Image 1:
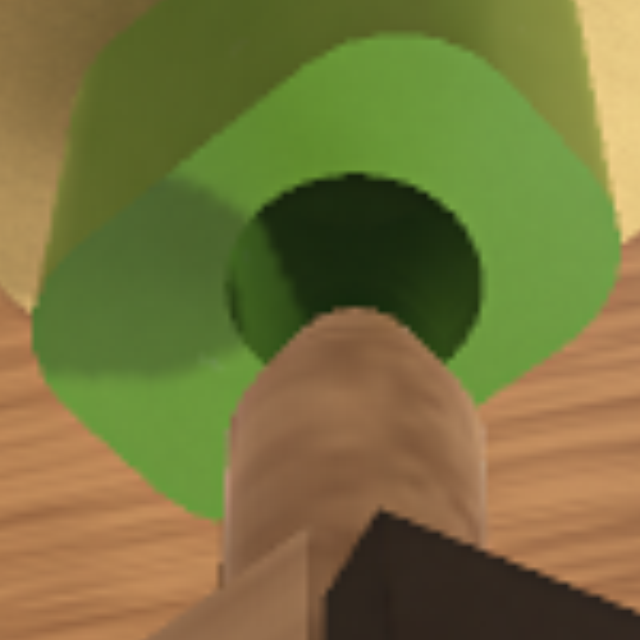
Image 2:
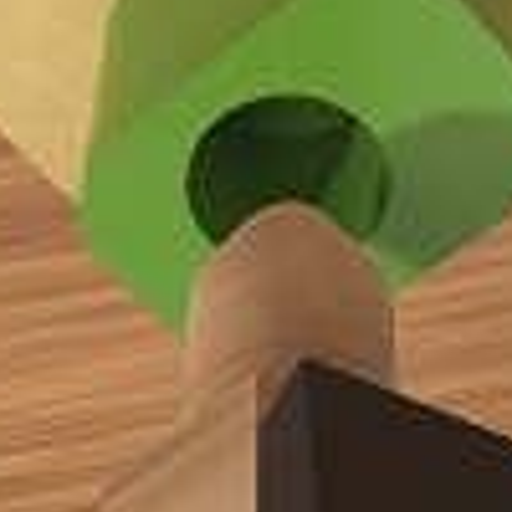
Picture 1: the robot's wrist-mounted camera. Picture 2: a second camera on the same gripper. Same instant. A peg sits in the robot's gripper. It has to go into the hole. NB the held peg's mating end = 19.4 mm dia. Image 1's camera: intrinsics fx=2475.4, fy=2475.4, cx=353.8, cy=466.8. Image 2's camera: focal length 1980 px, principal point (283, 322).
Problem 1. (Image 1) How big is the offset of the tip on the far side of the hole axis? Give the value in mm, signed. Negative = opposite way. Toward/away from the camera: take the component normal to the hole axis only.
0.0
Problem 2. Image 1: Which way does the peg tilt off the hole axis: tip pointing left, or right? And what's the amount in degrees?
0°
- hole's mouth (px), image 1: (354, 288)
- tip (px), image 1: (355, 363)
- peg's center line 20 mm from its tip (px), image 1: (355, 512)
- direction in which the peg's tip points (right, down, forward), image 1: [0.00, -0.58, 0.82]
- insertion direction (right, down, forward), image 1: [0.00, -0.57, 0.82]
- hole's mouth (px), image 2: (288, 185)
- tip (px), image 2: (289, 246)
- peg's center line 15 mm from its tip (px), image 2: (290, 332)
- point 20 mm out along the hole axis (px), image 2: (290, 292)
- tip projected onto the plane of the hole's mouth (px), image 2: (288, 186)
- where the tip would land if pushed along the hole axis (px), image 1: (354, 288)
